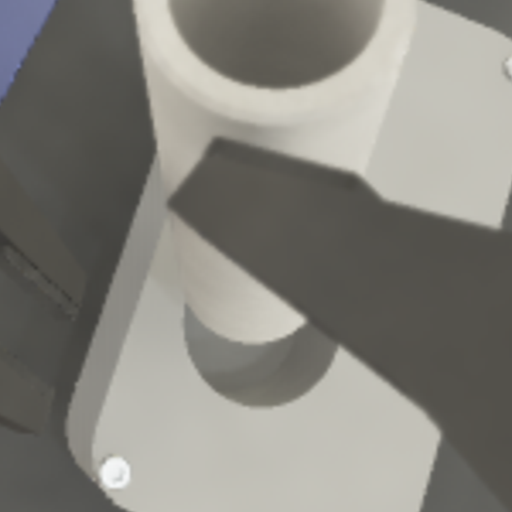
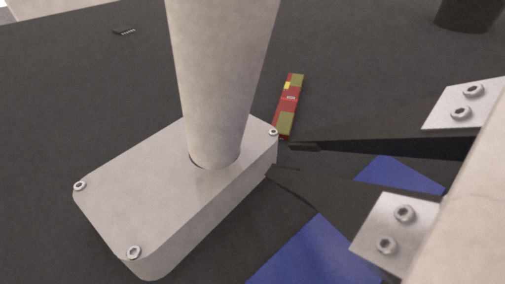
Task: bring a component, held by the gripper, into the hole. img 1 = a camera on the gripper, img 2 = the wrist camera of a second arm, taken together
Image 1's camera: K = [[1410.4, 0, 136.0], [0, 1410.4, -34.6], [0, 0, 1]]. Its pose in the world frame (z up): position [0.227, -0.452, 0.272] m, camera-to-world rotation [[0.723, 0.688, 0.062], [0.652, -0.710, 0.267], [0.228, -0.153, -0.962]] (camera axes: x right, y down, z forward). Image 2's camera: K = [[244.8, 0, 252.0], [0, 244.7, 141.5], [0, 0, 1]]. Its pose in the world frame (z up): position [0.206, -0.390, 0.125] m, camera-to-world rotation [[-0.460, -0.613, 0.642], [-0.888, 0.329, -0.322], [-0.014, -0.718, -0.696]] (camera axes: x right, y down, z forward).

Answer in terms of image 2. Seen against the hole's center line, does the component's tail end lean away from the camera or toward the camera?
toward
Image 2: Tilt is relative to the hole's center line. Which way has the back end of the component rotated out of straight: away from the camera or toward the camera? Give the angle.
Toward the camera, 21°
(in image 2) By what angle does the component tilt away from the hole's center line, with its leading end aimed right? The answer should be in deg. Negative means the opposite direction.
-6
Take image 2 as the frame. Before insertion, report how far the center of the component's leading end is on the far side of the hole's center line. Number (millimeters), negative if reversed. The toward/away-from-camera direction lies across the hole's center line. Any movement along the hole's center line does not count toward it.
-12.1
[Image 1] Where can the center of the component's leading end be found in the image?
(252, 268)
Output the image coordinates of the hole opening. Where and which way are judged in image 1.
(263, 321)
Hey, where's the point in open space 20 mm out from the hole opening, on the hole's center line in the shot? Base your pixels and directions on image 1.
(301, 332)
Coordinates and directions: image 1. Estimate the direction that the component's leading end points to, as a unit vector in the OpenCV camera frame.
[0.06, 0.39, 0.92]
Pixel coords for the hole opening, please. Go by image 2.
(214, 149)
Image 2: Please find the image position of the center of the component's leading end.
(214, 146)
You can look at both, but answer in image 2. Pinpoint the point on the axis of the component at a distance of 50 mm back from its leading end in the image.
(218, 79)
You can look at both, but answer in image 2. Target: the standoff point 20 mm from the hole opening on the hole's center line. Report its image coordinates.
(210, 122)
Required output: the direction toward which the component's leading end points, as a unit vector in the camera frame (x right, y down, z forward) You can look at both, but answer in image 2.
[-0.16, 0.44, 0.88]
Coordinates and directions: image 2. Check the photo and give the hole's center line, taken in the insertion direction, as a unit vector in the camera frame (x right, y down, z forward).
[0.01, 0.72, 0.70]
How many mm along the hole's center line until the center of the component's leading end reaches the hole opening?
14.3 mm
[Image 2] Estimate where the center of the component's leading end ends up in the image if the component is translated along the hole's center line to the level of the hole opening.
(217, 165)
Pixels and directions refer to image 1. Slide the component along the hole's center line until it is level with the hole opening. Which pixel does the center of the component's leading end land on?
(227, 264)
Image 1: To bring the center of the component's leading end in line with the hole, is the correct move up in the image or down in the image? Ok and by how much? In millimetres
down, 8.4 mm
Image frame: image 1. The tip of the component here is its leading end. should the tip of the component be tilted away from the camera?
no
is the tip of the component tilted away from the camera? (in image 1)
yes
